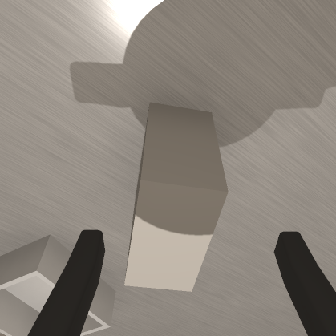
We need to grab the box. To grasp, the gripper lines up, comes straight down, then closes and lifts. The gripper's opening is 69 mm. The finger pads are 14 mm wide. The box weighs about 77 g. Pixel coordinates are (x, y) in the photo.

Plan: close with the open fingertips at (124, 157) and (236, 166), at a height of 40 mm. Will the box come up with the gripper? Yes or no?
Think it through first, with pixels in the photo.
Way in: clear.
The fingers overlap it by 44 mm from their tips.
Width at the pads: 43 mm
Once gripped, the pads press on it about 5° from head-on.
Weight: about 77 g
Center of mass: (170, 194), 25 mm horizontally from the middle of where it's gripped
The pads can hold that.
Answer: Yes
